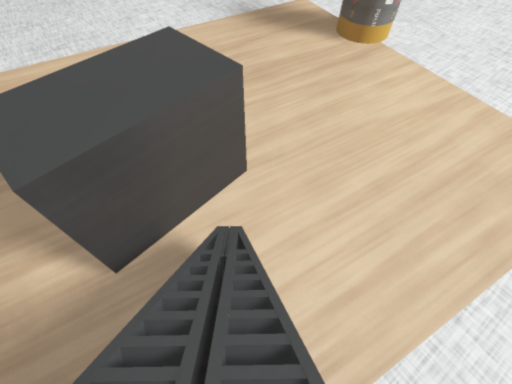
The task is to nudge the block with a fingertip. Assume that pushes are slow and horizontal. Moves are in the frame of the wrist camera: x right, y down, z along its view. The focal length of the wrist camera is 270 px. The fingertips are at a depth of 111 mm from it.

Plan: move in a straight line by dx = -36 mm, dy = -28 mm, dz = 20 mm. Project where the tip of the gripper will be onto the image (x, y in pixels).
[159, 174]

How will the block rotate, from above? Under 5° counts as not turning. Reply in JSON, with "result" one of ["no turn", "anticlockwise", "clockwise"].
{"result": "no turn"}
